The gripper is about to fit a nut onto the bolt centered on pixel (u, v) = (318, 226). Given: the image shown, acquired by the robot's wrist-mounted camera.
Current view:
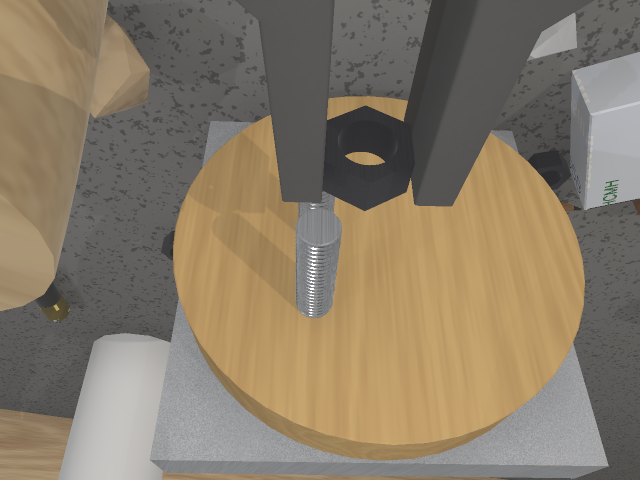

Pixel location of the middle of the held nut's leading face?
[362, 172]

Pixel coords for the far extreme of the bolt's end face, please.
[321, 207]

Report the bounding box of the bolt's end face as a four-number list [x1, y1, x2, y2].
[296, 207, 341, 245]

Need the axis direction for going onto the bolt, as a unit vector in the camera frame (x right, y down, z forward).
[-0.04, 0.56, 0.83]

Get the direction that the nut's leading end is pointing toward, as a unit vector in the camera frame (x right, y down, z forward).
[-0.04, 0.53, 0.85]

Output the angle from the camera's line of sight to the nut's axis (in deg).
40°

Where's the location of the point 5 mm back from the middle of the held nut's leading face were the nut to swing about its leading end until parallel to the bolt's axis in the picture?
[365, 154]

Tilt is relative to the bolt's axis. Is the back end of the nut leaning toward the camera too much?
Yes

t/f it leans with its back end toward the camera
true

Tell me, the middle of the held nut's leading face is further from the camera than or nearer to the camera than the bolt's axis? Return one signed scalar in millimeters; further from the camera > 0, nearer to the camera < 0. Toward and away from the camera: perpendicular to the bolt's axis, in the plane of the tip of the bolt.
4.3

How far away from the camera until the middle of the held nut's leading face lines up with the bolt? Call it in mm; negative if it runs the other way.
-4.3

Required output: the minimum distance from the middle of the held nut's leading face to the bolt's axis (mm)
8.6 mm
